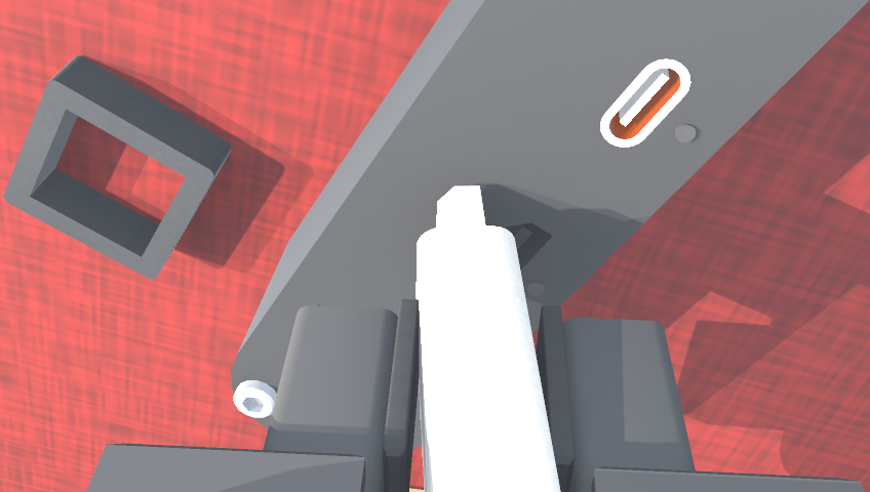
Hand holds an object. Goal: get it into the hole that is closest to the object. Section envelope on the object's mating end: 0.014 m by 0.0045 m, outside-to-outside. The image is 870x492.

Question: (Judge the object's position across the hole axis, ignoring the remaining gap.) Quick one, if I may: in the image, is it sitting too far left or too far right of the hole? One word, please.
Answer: left
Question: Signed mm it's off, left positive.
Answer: 5 mm
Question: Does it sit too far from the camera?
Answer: No.
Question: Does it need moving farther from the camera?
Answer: Yes.
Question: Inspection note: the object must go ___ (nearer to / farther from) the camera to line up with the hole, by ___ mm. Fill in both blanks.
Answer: Farther from, 4 mm
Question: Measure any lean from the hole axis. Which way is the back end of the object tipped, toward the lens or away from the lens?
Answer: Away from the lens
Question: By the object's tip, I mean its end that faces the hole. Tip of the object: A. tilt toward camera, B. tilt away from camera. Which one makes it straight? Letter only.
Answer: B
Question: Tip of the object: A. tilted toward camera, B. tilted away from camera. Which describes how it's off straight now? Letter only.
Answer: A
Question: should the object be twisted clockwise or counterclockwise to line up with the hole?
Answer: clockwise
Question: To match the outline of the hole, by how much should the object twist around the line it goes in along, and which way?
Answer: Clockwise, 31°.
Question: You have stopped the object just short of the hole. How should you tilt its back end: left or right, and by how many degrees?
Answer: Left, 12°
